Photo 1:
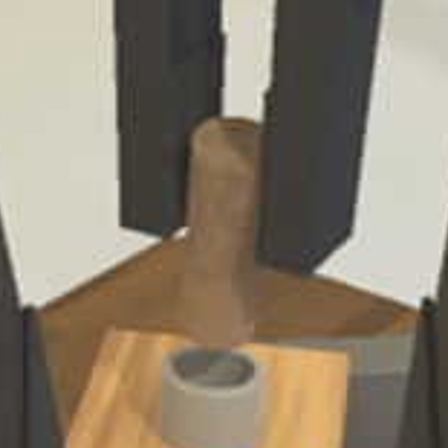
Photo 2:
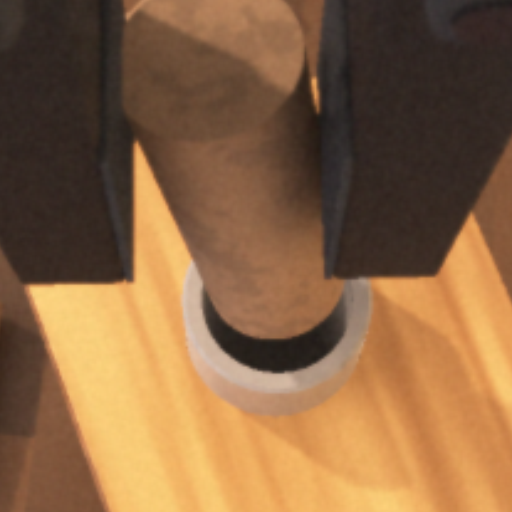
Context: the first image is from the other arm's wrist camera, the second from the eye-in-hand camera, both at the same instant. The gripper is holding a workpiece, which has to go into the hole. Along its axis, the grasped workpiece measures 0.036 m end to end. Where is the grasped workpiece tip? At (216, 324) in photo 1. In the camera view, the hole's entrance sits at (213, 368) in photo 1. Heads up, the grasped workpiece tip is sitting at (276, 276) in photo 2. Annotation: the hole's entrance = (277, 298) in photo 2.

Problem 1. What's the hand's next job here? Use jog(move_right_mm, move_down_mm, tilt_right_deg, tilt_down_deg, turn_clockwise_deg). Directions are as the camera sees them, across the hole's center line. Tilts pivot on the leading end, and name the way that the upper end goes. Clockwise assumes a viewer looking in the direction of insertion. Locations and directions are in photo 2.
jog(0.2, 0.1, 9, 12, 0)
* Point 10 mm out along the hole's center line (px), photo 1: (216, 313)
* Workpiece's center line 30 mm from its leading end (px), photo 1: (234, 177)
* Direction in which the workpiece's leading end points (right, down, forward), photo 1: [-0.11, 0.63, 0.77]
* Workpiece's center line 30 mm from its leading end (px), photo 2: (220, 101)
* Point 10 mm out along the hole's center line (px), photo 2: (279, 271)
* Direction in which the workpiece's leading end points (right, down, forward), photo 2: [0.15, 0.46, 0.87]
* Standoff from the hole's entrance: 8 mm
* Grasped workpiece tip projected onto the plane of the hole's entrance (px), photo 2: (274, 297)
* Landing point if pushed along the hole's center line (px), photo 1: (214, 368)
